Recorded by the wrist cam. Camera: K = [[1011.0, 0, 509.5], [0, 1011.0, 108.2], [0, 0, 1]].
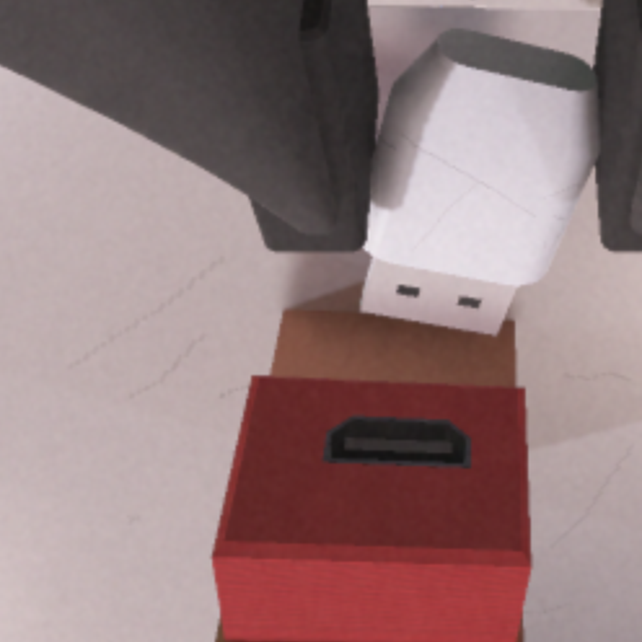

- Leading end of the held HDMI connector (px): [429, 308]
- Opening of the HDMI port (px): [398, 441]
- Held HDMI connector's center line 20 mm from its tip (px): [481, 162]
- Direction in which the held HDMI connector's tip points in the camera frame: [-0.28, 0.77, 0.57]
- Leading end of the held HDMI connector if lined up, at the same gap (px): [402, 358]
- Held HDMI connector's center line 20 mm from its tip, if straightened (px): [440, 159]
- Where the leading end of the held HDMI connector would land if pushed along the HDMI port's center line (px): [423, 390]
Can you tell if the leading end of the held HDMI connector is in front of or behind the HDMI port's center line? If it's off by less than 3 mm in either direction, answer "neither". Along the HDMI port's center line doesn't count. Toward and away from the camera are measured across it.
Behind
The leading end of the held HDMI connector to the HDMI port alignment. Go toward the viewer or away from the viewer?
Toward
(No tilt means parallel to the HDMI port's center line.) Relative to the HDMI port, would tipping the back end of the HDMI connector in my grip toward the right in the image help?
No
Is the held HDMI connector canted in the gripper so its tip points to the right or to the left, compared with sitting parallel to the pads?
Left
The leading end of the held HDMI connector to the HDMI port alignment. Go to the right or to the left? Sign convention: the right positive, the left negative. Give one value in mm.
-2
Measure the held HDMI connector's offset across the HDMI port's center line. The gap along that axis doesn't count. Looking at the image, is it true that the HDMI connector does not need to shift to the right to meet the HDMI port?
Yes
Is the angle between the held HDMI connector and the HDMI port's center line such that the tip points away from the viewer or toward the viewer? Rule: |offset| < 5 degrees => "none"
none
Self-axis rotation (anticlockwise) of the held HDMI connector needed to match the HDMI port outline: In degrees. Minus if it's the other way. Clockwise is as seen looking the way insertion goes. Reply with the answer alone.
0
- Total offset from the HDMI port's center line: 7 mm
